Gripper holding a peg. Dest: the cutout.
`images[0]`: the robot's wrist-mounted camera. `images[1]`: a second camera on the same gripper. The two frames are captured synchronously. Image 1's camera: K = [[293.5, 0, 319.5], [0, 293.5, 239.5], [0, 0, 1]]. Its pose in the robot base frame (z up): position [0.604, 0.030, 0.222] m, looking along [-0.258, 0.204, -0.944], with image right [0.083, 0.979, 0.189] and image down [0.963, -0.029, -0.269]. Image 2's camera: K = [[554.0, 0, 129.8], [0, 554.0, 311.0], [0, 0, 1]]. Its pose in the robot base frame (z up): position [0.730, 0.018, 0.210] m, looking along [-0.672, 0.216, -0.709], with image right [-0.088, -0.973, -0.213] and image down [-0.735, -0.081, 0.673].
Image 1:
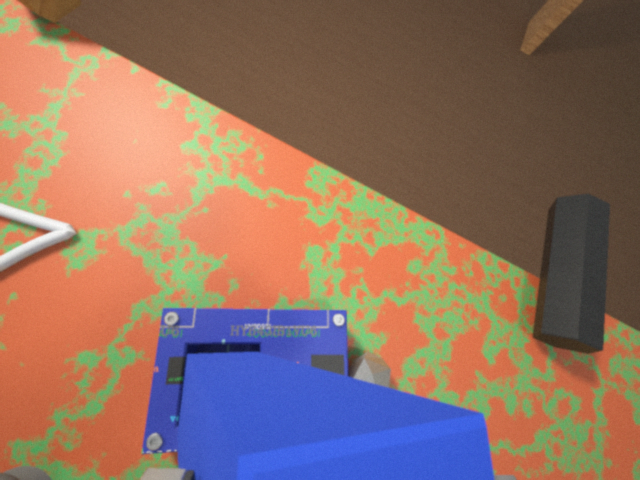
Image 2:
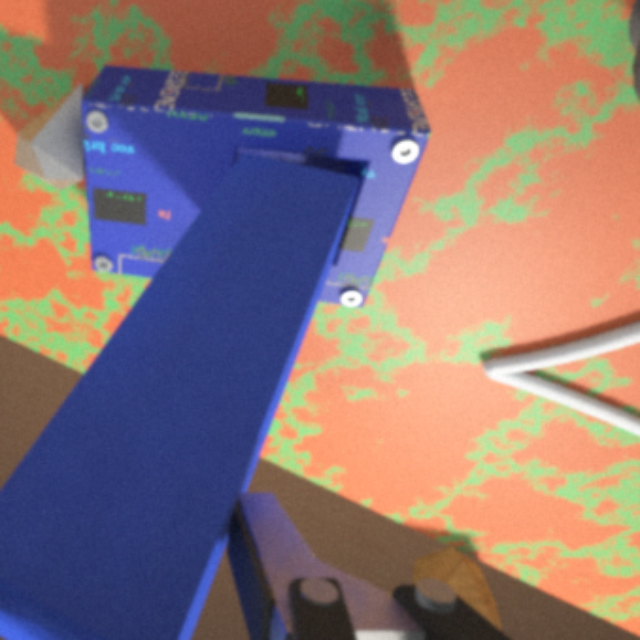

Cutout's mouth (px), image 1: (221, 383)
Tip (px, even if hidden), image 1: (220, 389)
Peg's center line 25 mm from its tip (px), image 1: (228, 399)
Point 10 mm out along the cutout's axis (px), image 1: (218, 387)
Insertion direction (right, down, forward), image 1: [-0.19, 0.27, 0.94]
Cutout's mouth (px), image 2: (288, 209)
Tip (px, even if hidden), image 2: (289, 211)
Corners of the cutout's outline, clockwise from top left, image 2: (237, 149), (367, 162), (334, 263), (223, 249)
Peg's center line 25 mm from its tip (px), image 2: (265, 257)
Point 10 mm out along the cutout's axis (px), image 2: (288, 227)
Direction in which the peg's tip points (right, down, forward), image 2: [0.45, -0.63, 0.64]
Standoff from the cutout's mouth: 4 mm
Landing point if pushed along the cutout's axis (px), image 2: (289, 204)
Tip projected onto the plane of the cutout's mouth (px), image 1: (221, 387)
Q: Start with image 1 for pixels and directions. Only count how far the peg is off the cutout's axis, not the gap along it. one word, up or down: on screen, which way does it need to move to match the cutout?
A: up
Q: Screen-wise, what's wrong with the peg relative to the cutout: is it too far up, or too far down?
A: It's too far down on the screen.
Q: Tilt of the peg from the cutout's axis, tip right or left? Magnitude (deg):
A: 14° left
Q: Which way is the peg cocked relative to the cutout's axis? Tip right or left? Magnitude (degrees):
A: 14° left
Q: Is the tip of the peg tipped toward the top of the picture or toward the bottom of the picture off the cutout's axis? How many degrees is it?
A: 1° down
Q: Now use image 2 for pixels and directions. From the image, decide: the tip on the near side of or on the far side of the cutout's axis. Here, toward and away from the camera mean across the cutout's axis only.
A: Near side
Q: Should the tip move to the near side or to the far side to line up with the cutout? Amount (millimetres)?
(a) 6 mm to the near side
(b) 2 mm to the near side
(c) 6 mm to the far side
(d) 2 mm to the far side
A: d
